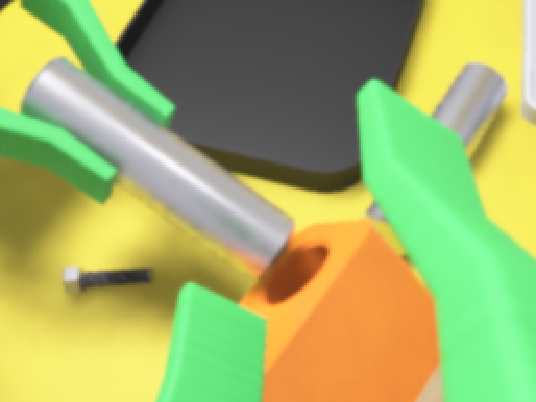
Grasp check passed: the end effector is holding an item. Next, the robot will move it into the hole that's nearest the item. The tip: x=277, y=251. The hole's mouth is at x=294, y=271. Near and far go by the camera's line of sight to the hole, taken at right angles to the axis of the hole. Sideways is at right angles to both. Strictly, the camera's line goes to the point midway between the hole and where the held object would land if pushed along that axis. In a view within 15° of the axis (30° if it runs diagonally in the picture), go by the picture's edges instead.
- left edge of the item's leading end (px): x=259, y=277
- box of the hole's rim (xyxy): [263, 242, 326, 302]
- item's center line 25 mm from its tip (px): x=224, y=215
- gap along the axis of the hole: 8 mm
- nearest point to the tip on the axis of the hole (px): x=280, y=257
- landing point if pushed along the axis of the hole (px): x=290, y=265

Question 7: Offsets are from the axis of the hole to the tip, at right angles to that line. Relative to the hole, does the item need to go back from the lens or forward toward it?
Forward toward the lens, 7 mm.

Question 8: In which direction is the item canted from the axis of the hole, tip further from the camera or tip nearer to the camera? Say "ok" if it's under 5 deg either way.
nearer

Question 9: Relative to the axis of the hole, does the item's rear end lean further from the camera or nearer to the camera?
further
